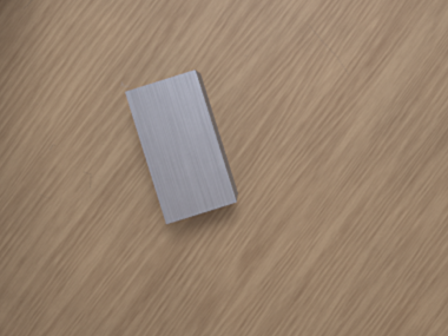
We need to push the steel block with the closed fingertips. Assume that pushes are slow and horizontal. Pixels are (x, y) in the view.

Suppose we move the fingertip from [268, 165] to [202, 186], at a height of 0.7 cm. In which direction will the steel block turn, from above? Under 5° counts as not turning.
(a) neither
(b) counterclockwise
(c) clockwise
c
